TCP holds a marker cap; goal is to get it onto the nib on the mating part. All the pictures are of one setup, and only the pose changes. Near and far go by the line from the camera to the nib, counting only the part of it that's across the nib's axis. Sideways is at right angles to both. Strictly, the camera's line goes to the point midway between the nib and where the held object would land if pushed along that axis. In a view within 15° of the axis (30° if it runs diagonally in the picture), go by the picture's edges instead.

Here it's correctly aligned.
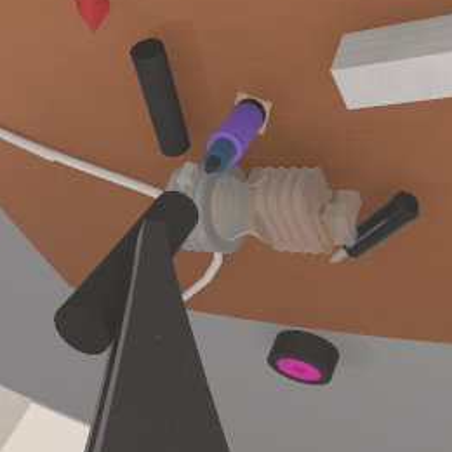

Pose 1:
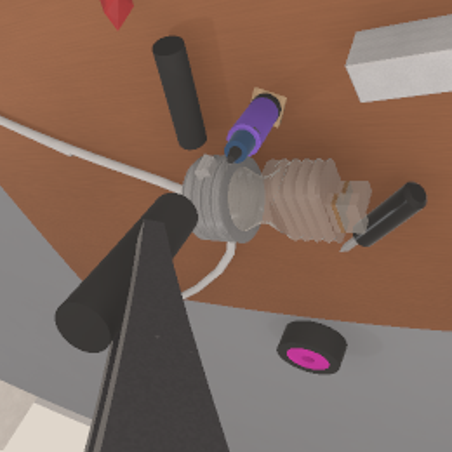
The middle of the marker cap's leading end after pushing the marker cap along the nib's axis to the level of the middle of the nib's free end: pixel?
(220, 155)
